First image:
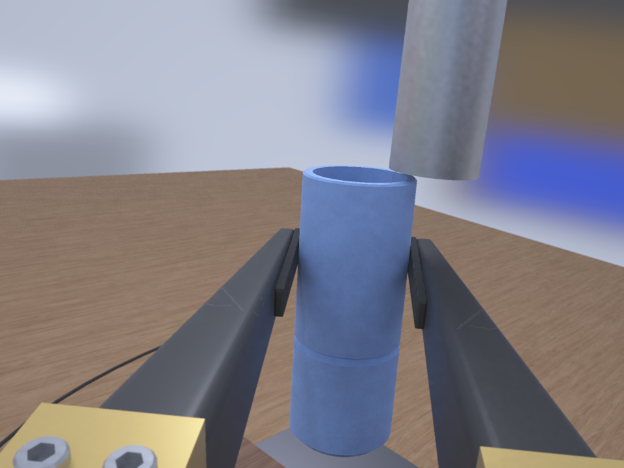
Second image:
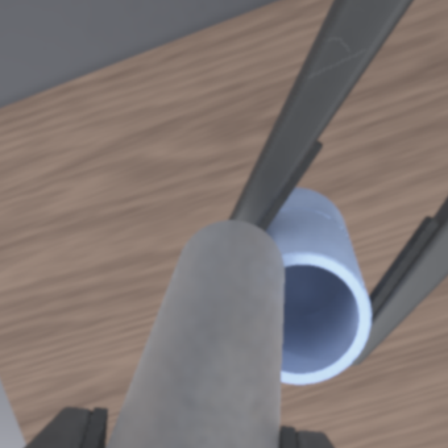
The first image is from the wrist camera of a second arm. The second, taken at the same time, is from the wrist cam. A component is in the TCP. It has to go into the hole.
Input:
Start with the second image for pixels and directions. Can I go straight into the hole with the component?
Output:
Not yet. Move the component 12 mm right and 9 mm away from the camera. Then push it straight in.
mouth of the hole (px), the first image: [359, 174]
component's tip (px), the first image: [433, 172]
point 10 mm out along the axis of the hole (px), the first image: [363, 126]
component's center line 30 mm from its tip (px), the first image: [454, 21]
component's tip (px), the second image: [230, 273]
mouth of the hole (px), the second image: [301, 320]
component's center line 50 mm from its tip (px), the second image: [212, 363]
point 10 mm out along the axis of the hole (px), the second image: [303, 337]
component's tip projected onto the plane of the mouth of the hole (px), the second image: [230, 271]
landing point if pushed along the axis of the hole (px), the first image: [432, 179]

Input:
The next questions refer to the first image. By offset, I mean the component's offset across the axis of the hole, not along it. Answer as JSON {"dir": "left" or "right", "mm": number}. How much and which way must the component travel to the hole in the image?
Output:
{"dir": "left", "mm": 15}
